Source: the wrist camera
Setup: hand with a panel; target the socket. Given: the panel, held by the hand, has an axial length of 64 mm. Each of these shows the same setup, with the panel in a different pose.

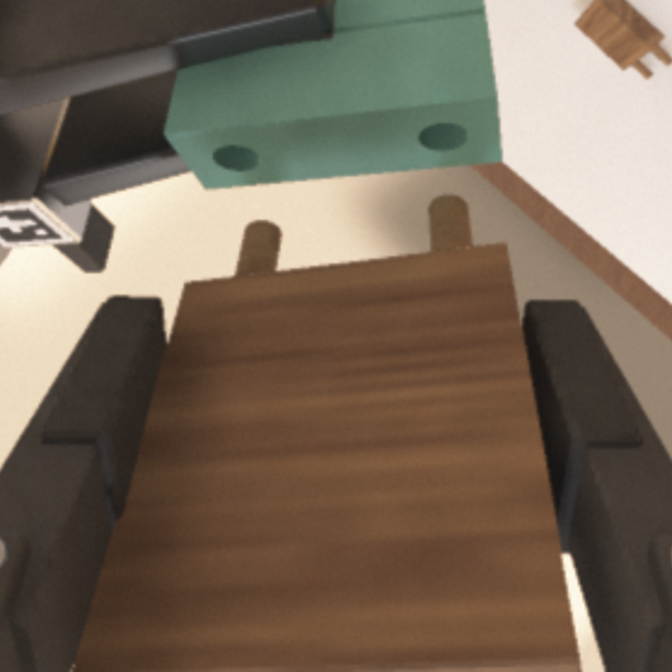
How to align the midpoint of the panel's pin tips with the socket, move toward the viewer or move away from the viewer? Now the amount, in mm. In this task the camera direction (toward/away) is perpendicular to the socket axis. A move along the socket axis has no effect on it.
18.3 mm toward
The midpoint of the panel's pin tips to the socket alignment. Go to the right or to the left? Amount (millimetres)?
2.9 mm left
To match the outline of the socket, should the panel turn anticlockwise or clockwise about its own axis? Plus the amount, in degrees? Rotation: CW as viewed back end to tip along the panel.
2° clockwise
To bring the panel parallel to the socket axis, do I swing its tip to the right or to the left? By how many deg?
2° left
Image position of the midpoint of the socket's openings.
(337, 148)
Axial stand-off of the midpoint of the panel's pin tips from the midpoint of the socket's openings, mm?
2.2 mm

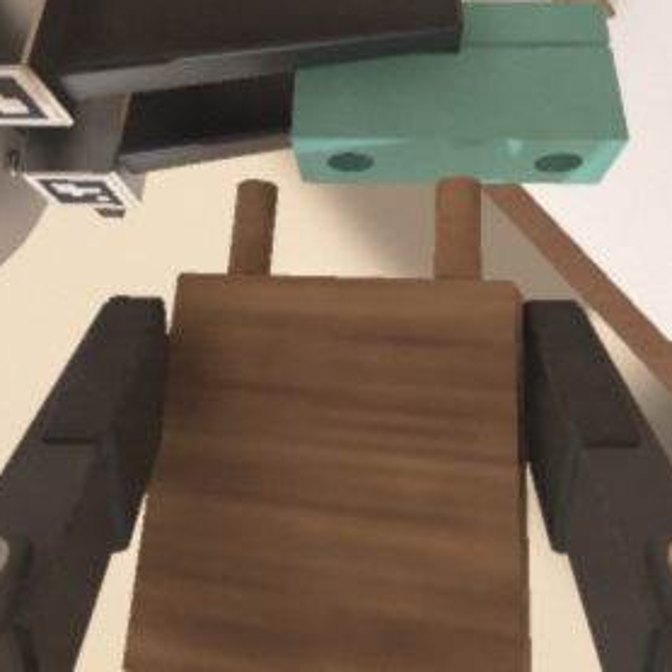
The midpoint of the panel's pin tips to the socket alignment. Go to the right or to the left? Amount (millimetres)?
15.5 mm right
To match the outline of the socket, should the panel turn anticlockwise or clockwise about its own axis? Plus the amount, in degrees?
15° clockwise
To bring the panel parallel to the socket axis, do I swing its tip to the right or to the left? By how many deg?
3° left
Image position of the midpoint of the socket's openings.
(454, 163)
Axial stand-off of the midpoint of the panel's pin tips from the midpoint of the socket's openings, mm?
3.2 mm

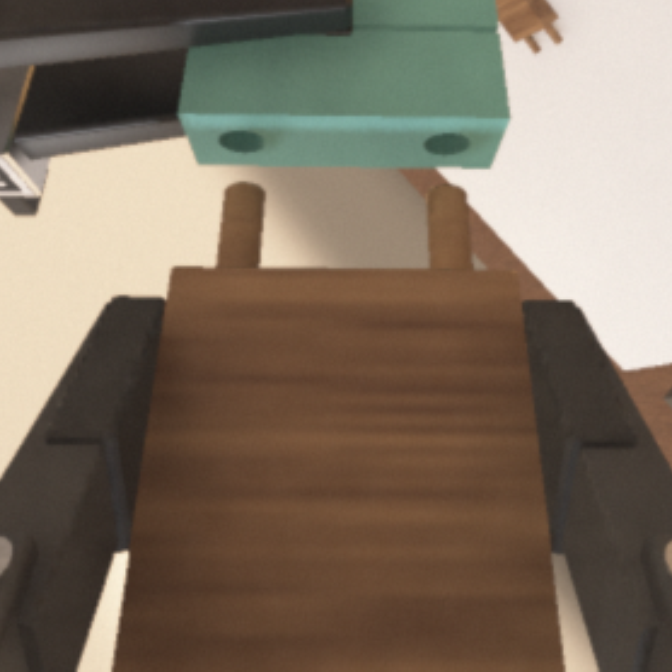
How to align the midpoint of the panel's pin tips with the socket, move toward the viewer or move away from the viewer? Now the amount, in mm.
6.1 mm toward
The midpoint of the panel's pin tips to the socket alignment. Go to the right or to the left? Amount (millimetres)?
0.3 mm left
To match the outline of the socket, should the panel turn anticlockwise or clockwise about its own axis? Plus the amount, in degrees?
0°
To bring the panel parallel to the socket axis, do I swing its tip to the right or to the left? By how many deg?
0°
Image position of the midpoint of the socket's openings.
(344, 143)
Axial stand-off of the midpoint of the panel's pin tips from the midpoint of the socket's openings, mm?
5.2 mm

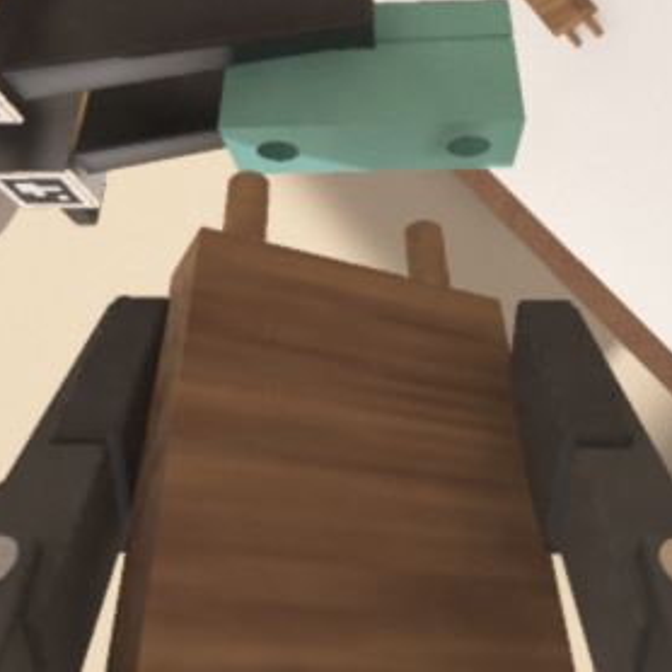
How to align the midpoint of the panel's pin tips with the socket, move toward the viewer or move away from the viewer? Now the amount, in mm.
3.9 mm toward
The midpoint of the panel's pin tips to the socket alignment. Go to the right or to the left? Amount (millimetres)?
5.5 mm right
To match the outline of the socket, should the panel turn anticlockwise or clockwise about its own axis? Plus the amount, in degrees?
31° anticlockwise
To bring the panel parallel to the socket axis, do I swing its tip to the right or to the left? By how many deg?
2° right
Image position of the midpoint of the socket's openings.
(372, 149)
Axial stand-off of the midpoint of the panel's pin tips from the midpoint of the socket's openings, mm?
8.7 mm

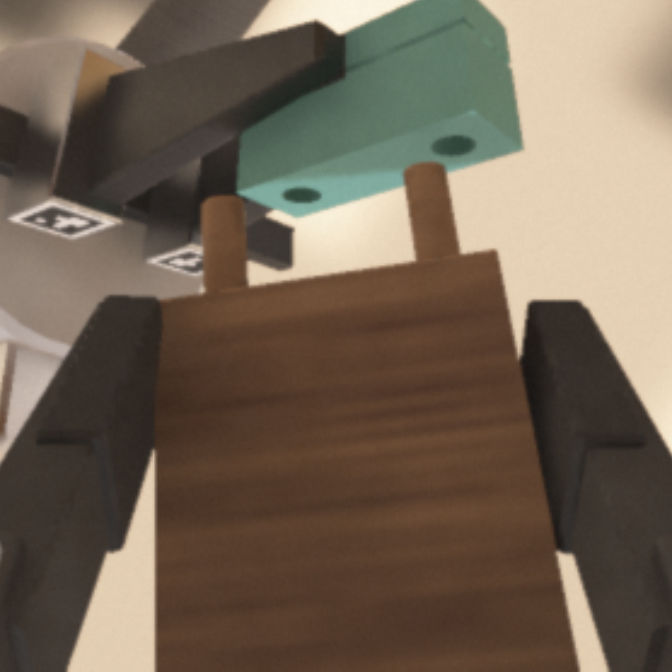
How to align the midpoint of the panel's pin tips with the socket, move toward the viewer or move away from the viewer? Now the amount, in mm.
9.9 mm away
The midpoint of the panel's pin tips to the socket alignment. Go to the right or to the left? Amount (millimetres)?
8.4 mm right
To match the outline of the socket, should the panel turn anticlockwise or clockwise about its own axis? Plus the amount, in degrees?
26° anticlockwise
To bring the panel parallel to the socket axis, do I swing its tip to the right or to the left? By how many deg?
6° right
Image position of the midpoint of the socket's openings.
(372, 172)
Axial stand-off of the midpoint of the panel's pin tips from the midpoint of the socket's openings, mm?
6.5 mm

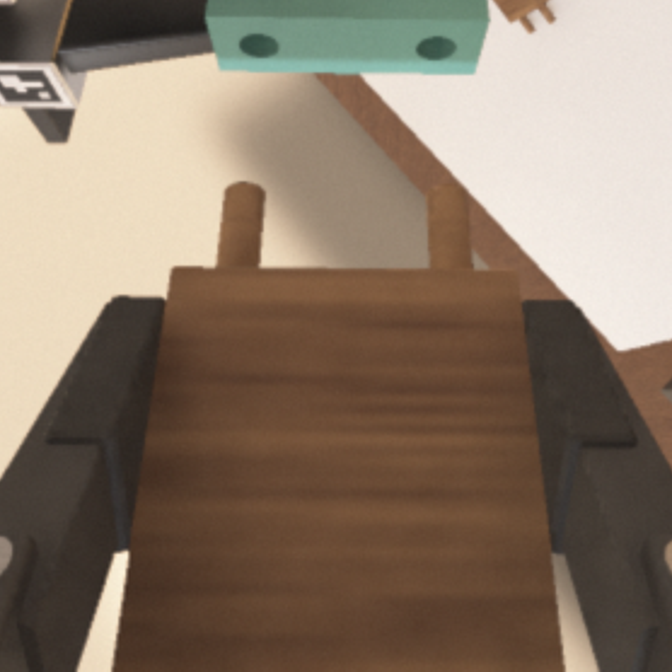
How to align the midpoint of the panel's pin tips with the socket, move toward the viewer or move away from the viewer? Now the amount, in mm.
0.0 mm
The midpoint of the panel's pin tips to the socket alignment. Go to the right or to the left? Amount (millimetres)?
0.0 mm
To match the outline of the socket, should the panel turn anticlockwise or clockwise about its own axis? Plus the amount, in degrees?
0°
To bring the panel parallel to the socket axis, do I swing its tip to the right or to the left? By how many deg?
0°
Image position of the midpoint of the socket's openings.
(347, 47)
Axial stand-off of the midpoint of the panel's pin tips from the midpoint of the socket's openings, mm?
28.3 mm

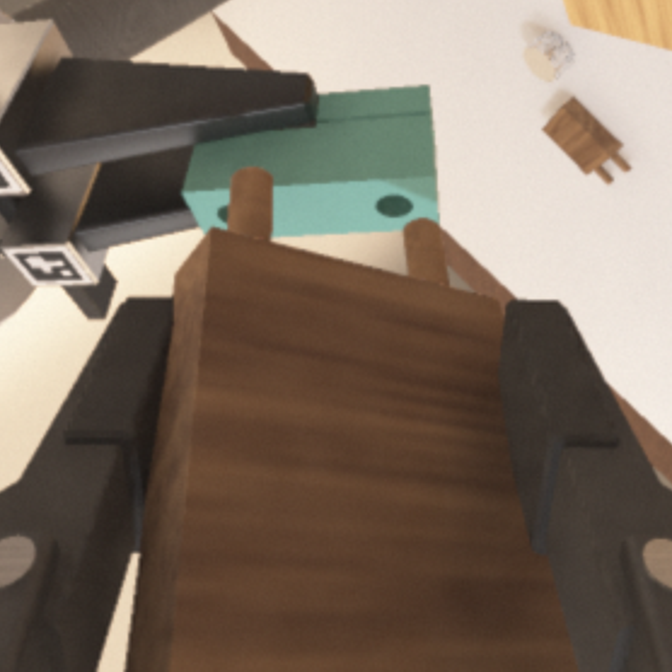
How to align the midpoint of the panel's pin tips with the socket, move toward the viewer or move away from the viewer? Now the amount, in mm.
20.4 mm away
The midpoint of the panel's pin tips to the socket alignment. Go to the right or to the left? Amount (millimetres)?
4.9 mm left
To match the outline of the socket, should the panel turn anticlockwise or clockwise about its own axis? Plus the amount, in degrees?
39° anticlockwise
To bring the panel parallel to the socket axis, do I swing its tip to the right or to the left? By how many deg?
6° right
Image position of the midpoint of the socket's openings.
(313, 211)
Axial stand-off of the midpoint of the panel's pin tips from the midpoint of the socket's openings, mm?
12.7 mm

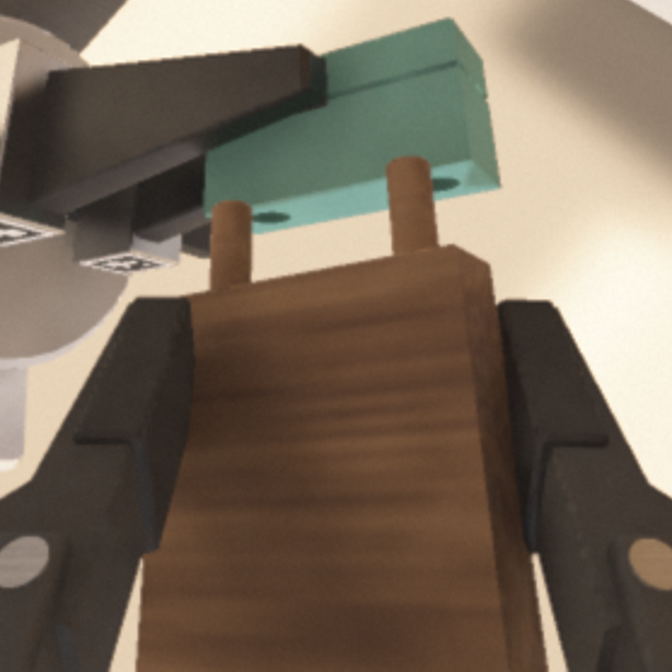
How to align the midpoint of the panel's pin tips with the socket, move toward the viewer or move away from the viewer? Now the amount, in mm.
11.2 mm away
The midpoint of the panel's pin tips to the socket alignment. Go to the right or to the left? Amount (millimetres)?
5.7 mm right
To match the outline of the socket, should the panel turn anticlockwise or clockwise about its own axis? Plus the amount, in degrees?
2° clockwise
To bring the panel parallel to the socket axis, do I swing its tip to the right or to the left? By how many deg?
0°
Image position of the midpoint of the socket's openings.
(349, 202)
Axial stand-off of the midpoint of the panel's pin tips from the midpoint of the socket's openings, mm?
0.4 mm
